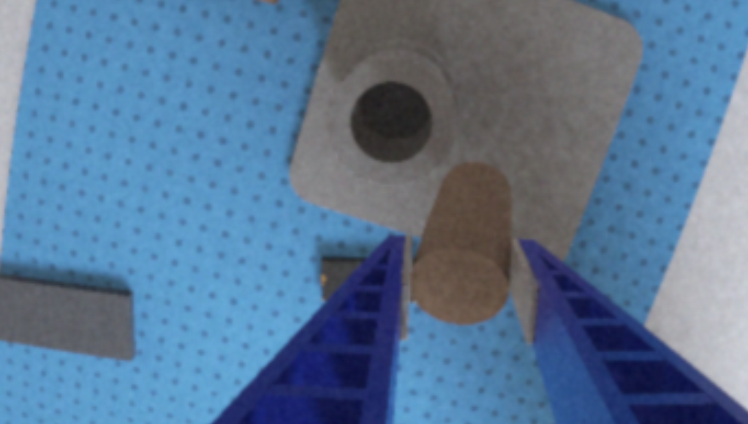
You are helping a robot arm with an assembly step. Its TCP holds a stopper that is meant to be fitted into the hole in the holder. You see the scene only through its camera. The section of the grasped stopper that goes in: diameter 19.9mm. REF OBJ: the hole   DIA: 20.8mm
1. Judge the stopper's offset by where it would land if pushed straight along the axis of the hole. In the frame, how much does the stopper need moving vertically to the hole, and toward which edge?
15 mm, toward the top edge

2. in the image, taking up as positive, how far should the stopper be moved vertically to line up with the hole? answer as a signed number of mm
+15 mm

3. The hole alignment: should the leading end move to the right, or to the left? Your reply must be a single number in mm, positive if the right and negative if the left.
-21

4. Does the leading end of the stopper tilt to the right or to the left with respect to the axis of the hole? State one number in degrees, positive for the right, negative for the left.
9

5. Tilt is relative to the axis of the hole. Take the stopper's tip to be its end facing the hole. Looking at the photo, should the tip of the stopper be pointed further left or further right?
It should be pointed further left.

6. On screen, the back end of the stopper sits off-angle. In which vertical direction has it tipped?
Down

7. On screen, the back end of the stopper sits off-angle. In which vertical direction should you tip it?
Up
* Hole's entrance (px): (391, 122)
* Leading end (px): (476, 191)
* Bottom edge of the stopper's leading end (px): (476, 220)
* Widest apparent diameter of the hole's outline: 83 px
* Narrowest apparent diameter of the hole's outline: 81 px
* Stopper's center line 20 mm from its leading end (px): (466, 242)
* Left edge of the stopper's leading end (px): (441, 188)
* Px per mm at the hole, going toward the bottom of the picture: 3.9
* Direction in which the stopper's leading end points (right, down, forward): [0.18, -0.63, 0.76]

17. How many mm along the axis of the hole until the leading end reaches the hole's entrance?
Can't tell exactly from nearly end-on: roughly 6 to 26 mm. A side view would help.
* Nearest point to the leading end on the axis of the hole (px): (389, 128)
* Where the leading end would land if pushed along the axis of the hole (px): (473, 183)
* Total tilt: 23 degrees
